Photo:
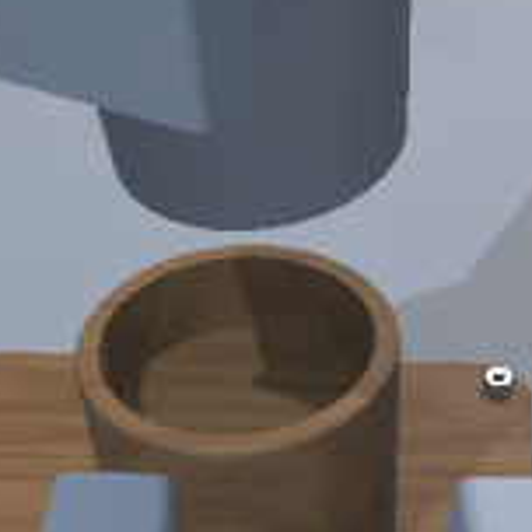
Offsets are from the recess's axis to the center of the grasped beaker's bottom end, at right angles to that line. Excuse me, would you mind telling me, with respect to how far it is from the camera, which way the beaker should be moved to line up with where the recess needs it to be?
Farther from the camera
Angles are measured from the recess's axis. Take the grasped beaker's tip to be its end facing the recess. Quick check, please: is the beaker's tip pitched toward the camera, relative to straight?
No
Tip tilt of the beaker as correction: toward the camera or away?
As correction, the tip should be tilted 5° toward the camera.
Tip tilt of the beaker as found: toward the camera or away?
As found, the tip is tilted 5° away from the camera.
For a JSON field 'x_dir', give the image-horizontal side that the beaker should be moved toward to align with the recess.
left
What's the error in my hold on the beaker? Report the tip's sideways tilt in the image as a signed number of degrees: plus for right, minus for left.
3°
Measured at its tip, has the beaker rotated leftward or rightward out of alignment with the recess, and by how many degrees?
Rightward, 3°
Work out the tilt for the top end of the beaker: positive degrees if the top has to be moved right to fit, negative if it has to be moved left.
+3°
